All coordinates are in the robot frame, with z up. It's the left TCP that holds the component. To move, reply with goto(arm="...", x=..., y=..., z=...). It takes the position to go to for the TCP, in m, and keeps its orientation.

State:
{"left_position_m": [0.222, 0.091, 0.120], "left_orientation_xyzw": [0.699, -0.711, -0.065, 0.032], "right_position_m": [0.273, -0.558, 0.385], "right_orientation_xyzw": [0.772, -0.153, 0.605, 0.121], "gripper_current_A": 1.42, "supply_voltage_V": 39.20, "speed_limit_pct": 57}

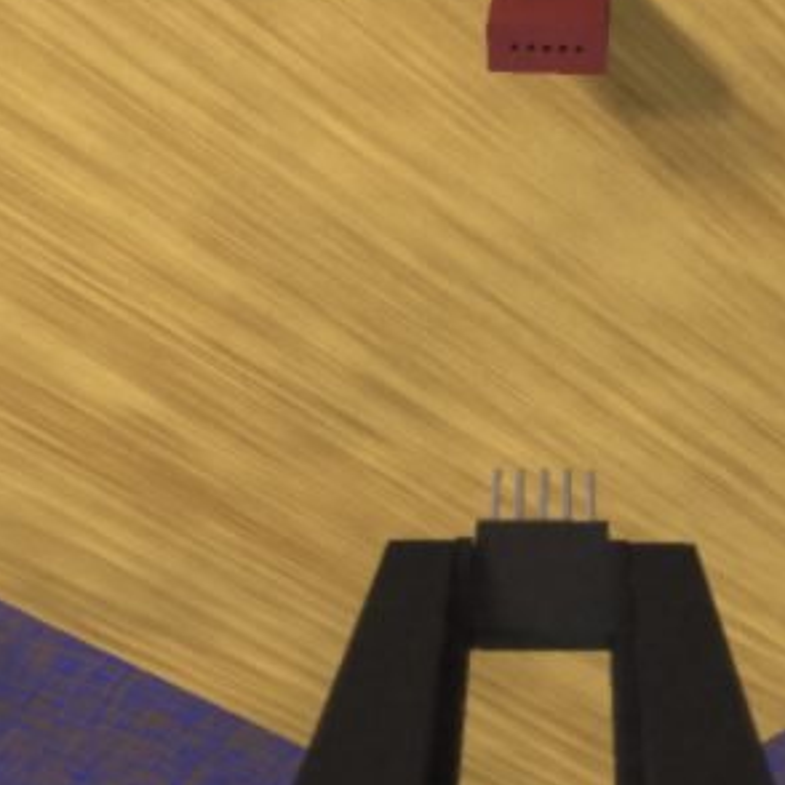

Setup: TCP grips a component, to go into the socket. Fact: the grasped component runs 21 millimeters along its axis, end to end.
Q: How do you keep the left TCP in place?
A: goto(arm="left", x=0.222, y=0.091, z=0.120)
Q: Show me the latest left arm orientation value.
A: [0.699, -0.711, -0.065, 0.032]
